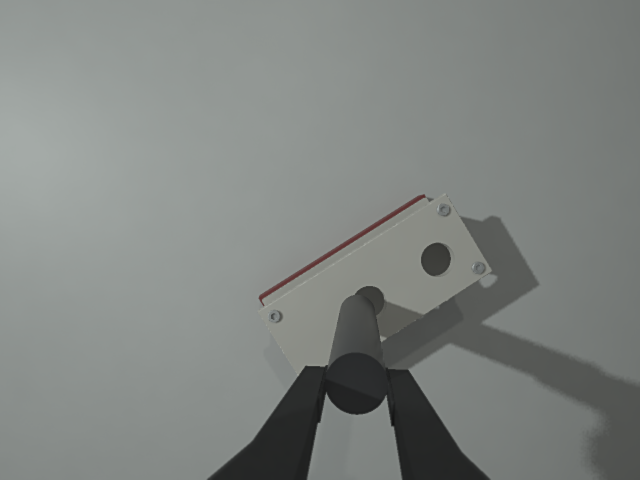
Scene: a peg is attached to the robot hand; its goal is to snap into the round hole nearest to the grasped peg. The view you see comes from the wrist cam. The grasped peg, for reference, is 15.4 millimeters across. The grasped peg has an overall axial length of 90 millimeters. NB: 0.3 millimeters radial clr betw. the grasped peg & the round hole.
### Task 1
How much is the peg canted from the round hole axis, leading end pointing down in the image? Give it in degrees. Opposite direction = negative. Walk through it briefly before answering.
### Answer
Leading end at (357, 312)
50 mm back along its center line: (356, 341)
If it were straight, that would be at (379, 340)
The difference has a component of 1.3 px down in the image
At about 3.02 px/mm, that's 1.3 / 3.02 = 0.4 mm
Its back end leans asin(0.4 / 50) = 0° that way
=> 0
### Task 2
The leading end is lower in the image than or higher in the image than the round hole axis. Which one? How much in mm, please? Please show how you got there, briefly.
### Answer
Leading end at (357, 312), round hole at (369, 303)
Gap along the axis ≈ 8.5 mm
Pushed straight in, it lands at (354, 308)
Its miss has a component of 5.3 px down in the image
Scale that way ≈ 2.18 px/mm
Offset = 5.3 / 2.18 = 2.4 mm
=> lower, 2.4 mm
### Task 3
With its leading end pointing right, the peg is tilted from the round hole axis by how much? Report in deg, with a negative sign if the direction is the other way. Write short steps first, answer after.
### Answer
Leading end at (357, 312)
50 mm back along its center line: (356, 341)
If it were straight, that would be at (379, 340)
The difference has a component of 21.8 px left
At about 3.02 px/mm, that's 21.8 / 3.02 = 7.2 mm
Its back end leans asin(7.2 / 50) = 8° that way, so its leading end points right
=> 8
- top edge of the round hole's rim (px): (369, 285)
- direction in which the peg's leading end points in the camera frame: [0.08, -0.04, 1.00]
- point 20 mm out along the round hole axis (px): (377, 311)
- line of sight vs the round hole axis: 13°
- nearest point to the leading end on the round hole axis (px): (372, 306)
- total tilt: 8°
